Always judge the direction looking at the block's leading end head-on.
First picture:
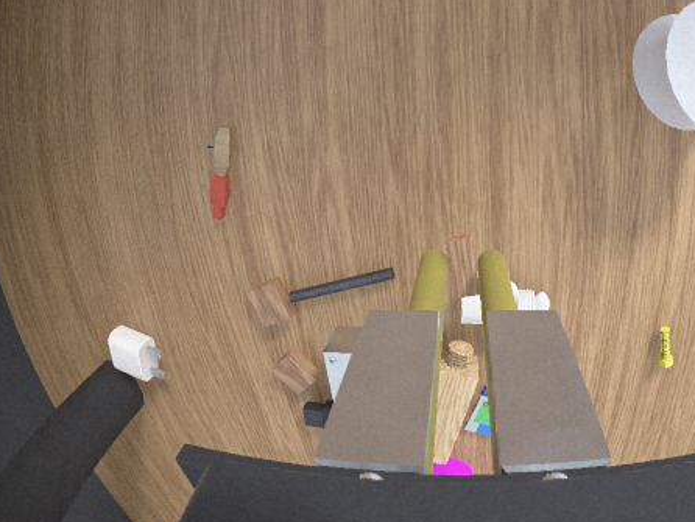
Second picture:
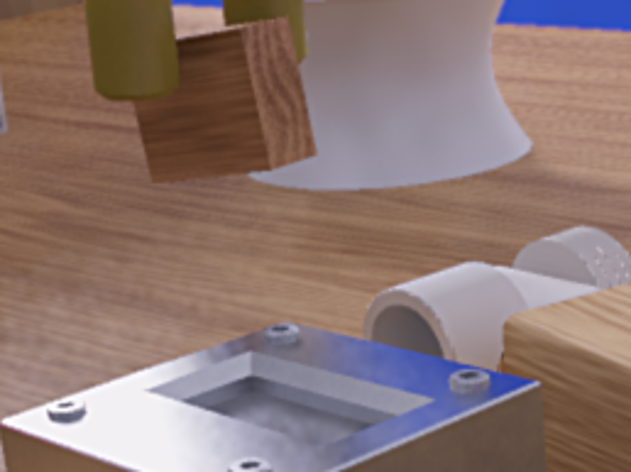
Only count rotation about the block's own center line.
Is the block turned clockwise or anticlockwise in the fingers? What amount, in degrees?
9° clockwise

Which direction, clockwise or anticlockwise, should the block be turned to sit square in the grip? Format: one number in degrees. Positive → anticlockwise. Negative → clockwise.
9

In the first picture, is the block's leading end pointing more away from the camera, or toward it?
away
